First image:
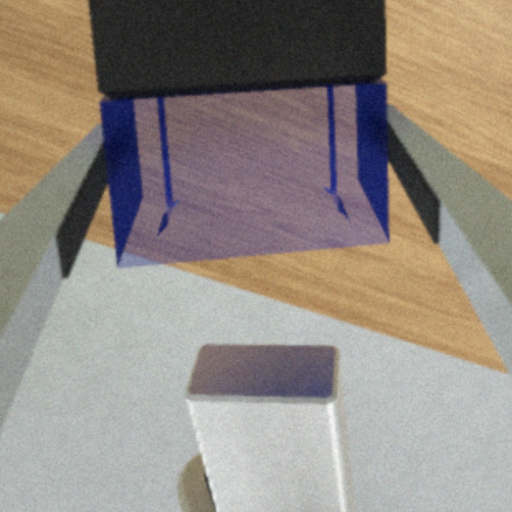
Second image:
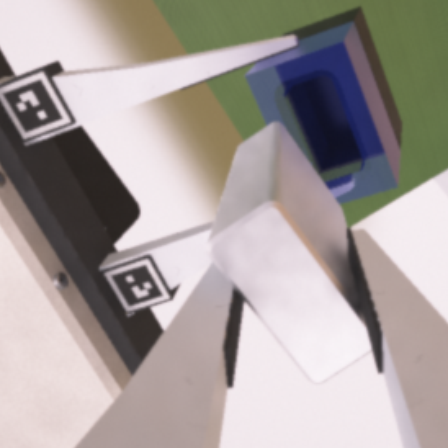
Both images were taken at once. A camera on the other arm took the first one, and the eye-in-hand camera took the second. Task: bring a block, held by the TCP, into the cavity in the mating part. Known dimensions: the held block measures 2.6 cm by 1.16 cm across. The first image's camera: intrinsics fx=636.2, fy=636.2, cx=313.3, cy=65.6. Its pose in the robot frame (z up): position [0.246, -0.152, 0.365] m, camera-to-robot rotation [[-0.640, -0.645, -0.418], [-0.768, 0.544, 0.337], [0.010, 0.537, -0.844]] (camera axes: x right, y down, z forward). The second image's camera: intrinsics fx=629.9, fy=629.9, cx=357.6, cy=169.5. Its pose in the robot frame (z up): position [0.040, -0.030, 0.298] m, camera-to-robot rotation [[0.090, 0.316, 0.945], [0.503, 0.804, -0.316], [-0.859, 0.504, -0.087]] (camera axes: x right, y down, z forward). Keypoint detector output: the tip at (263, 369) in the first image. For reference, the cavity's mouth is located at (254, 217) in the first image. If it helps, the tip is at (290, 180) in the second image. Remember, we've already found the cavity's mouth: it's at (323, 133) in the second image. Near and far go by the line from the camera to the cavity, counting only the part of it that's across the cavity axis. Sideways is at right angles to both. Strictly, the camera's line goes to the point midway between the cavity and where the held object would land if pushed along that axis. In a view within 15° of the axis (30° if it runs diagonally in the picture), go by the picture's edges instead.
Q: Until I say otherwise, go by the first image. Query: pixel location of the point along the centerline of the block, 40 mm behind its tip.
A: (288, 505)
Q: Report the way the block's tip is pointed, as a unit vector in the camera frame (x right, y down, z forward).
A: [-0.09, -0.89, -0.44]
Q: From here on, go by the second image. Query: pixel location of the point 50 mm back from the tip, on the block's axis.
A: (294, 273)
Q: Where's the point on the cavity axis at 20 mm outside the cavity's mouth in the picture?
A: (311, 163)
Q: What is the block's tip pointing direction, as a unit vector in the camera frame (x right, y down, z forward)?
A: [-0.11, -0.25, 0.96]
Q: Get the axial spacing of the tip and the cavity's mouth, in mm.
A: 26.6 mm
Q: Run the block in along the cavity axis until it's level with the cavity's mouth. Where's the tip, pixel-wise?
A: (309, 137)
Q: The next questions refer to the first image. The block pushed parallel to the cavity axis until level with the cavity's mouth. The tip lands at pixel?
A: (254, 228)
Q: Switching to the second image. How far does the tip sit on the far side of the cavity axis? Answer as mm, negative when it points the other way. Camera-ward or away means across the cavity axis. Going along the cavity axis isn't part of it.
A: 2.7
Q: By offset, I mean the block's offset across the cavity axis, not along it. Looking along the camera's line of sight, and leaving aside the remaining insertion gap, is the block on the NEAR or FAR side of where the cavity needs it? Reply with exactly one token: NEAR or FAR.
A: FAR
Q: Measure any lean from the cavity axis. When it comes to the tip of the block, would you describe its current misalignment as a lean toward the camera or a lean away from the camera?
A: Away
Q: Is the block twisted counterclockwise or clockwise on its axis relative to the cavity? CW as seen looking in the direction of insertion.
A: Counterclockwise
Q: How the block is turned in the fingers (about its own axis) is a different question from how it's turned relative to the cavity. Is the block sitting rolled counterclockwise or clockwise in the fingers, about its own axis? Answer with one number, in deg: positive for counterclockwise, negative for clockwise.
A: 31
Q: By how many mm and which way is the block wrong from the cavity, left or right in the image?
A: 2.9 mm left
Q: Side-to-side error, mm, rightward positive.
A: -2.9 mm
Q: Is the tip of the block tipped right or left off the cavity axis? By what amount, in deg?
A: Left, 7°
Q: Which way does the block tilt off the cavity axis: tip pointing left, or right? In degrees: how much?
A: Left, 7°
